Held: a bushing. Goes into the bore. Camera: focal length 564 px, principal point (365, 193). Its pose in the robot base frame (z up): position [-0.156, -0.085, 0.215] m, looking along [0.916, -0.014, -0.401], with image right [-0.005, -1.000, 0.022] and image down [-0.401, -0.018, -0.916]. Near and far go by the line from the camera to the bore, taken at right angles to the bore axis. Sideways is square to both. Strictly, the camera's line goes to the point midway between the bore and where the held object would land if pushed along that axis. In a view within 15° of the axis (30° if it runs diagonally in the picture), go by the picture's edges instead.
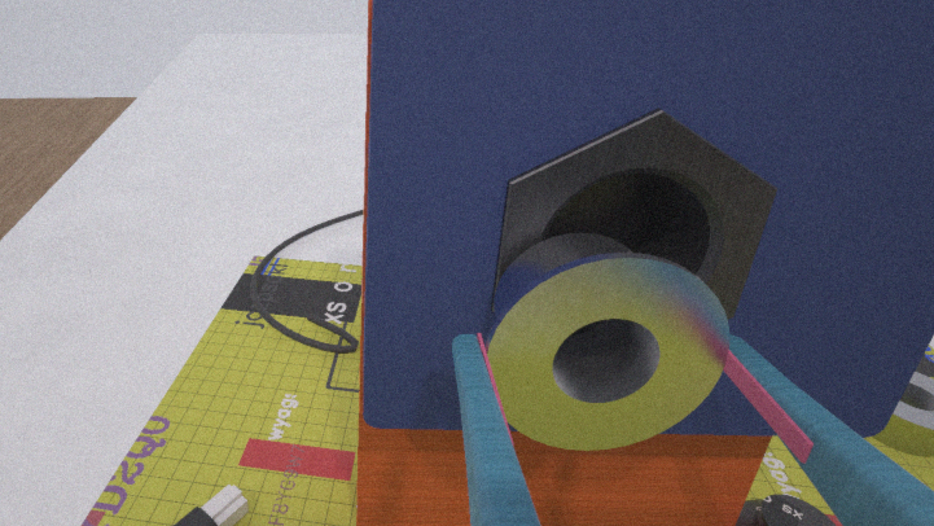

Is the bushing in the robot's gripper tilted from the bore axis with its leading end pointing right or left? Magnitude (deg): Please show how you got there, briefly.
Leading end at (569, 299)
20 mm back along its center line: (603, 357)
If it were straight, that would be at (602, 357)
The difference has a component of 0.2 px right
At about 5.11 px/mm, that's 0.2 / 5.11 = 0.0 mm
Its rear end leans asin(0.0 / 20) = 0° that way
=> 0°
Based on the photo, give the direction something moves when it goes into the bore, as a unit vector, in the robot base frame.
[1.00, -0.01, 0.00]
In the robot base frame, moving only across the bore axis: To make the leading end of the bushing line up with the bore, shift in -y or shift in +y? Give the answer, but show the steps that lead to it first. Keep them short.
Move right ≈ 16.5 mm, along [-0.01, -0.78, 0.63]
Move away from the camera ≈ -1.3 mm, along [-0.01, -0.63, -0.78]
y: 16.5 × -0.78 + -1.3 × -0.63 = -12.1 mm
=> -y
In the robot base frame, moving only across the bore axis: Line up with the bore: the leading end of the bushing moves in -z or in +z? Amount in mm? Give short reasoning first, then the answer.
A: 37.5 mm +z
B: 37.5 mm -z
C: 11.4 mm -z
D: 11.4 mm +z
Move right ≈ 16.5 mm, along [-0.01, -0.78, 0.63]
Move away from the camera ≈ -1.3 mm, along [-0.01, -0.63, -0.78]
z: 16.5 × 0.63 + -1.3 × -0.78 = 11.4 mm
=> D
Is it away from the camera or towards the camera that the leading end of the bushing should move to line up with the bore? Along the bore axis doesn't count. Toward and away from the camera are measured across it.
towards
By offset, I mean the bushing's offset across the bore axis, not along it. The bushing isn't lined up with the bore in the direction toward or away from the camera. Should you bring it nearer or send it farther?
Nearer
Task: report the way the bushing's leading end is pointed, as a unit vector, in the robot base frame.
[1.00, -0.01, 0.00]
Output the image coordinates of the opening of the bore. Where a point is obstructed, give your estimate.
(628, 254)
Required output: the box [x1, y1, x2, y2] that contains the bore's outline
[544, 177, 714, 322]
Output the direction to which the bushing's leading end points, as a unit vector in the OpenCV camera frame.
[0.00, -0.40, 0.92]
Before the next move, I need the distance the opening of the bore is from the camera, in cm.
14.2 cm
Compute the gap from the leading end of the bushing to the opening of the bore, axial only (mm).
1.9
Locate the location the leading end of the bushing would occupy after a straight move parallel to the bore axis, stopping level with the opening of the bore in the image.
(567, 295)
